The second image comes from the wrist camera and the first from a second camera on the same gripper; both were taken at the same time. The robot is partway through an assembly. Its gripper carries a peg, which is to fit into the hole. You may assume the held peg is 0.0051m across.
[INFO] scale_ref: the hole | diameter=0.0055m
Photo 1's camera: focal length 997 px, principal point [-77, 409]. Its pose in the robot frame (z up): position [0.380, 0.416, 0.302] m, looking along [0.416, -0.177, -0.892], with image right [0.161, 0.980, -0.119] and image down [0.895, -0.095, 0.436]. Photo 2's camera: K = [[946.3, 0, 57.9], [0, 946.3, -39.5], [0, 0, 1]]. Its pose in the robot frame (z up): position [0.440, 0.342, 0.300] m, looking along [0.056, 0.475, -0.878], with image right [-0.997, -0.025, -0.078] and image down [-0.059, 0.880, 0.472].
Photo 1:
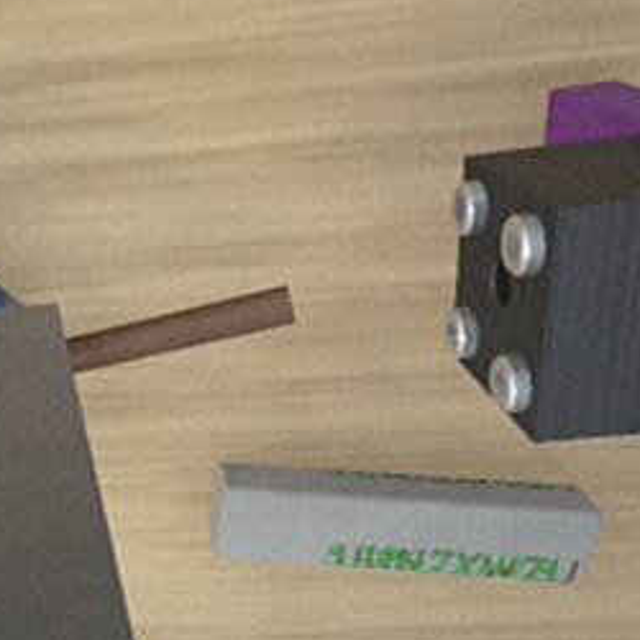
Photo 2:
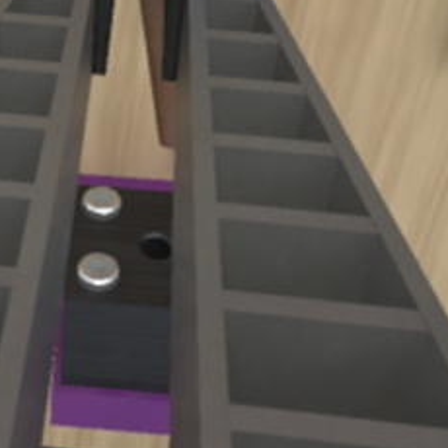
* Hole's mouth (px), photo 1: [499, 283]
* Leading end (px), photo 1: [291, 303]
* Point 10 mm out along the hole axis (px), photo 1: [414, 293]
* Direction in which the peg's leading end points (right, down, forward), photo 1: [0.91, -0.21, -0.36]
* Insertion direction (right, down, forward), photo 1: [0.98, -0.09, -0.18]
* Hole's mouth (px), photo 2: [156, 246]
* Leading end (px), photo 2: [174, 140]
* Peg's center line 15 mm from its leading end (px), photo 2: [163, 57]
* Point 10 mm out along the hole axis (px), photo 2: [161, 203]
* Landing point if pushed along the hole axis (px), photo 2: [162, 253]
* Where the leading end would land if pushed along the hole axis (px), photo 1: [505, 280]
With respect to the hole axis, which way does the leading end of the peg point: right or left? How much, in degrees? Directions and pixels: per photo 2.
12° right
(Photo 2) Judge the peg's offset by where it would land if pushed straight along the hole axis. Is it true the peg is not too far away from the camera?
Yes
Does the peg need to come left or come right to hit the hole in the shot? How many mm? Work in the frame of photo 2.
Left, 1 mm
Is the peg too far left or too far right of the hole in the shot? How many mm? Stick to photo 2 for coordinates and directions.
Right, 1 mm
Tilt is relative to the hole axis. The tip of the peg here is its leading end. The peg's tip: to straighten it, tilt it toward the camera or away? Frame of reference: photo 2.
Away, by 6°.
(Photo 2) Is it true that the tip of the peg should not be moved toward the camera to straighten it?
Yes
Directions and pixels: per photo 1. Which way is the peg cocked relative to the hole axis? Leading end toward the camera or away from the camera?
Toward
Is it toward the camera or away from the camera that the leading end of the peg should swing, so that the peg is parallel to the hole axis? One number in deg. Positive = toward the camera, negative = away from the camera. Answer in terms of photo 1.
-11
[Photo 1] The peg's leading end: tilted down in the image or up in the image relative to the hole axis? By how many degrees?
8° up
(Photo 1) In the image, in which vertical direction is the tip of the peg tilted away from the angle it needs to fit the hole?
Up
